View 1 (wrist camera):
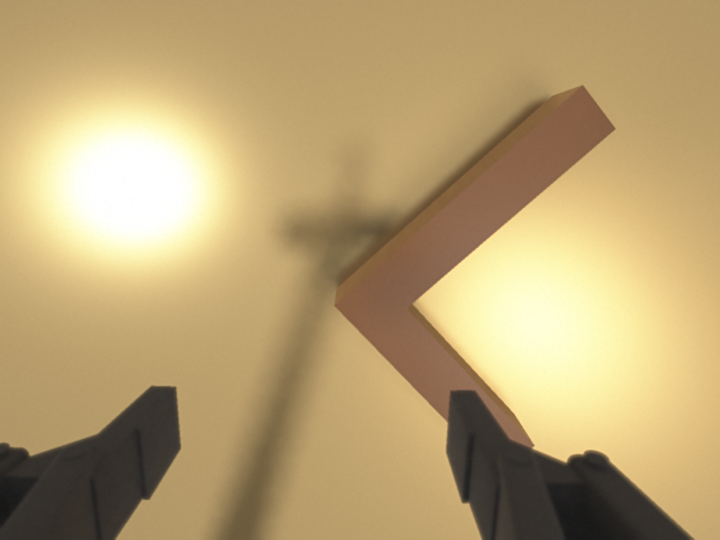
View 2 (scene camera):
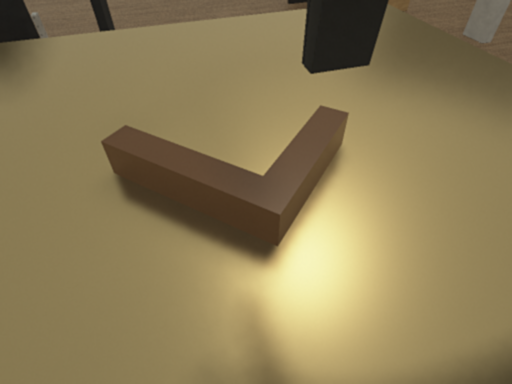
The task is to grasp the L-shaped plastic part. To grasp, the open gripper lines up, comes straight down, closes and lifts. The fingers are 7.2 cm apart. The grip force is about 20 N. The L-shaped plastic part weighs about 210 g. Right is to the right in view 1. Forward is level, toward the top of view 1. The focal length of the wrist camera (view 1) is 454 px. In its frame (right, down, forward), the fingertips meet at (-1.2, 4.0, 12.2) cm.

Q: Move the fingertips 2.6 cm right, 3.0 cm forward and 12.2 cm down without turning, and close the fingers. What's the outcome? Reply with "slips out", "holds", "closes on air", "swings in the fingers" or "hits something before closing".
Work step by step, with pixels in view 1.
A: Open fingertips: (313, 236) and (453, 238)
Their height above the table: 2.2 cm
Way in: a finger hits the L-shaped plastic part at (459, 224).
Answer: hits something before closing
